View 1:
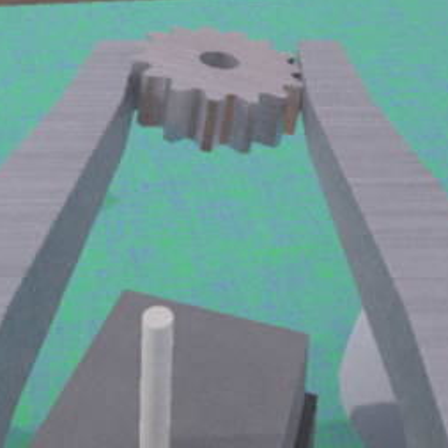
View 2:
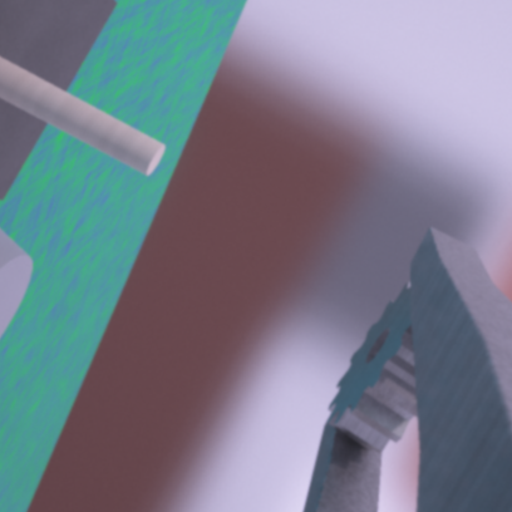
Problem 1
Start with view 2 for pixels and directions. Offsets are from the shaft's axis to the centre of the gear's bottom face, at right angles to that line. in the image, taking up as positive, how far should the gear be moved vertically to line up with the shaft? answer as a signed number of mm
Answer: +11 mm

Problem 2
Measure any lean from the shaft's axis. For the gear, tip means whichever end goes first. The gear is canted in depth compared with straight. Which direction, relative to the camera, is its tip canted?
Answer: Toward the camera

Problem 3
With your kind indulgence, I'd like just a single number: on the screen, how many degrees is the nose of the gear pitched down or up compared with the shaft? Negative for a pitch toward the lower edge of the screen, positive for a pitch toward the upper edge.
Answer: +5.9°

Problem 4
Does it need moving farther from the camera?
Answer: Yes.

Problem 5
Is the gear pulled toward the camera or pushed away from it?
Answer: pulled

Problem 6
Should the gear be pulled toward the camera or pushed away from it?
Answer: pushed
